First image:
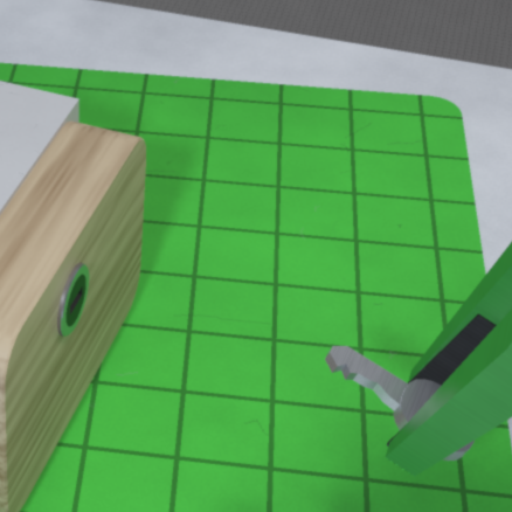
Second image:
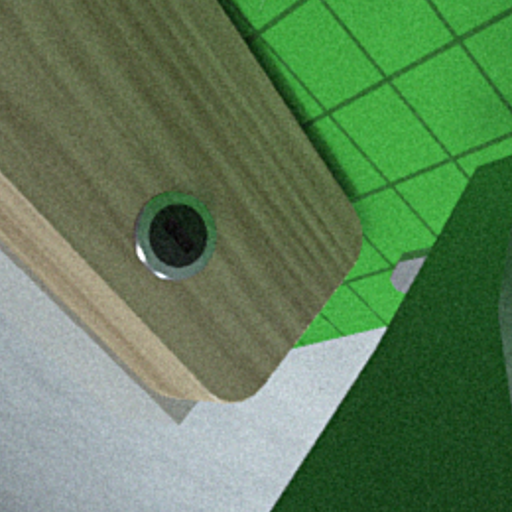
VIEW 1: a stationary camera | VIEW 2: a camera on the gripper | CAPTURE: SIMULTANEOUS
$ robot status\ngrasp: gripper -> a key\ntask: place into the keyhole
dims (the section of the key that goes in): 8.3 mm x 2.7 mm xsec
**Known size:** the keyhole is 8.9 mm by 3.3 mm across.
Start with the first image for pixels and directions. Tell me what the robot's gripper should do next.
Tilt the key's back end 17° toward the top of the picture and 11° to the near side, pivoting on its leading end. Twist it 2° counterclockwise, as seen from its back end. Move the key 4.4 mm toward the bottom of the picture and 10.2 mm to the far side. Then slide it straight in.
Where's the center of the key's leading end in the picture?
(328, 352)
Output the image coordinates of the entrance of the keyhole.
(76, 300)
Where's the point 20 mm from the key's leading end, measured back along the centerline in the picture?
(401, 398)
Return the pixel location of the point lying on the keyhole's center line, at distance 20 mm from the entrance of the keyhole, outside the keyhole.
(148, 320)
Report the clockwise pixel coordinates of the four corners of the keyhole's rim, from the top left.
(82, 285), (82, 294), (69, 315), (69, 306)
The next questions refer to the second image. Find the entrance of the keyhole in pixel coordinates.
(179, 235)
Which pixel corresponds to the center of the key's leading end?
(394, 279)
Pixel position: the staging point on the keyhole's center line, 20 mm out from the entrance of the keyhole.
(238, 232)
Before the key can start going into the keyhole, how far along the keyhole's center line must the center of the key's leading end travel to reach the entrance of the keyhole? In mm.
66.9 mm
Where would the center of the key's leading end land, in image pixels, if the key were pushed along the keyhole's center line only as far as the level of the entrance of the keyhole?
(159, 282)
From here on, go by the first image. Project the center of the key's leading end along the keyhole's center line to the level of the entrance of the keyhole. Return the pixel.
(70, 281)
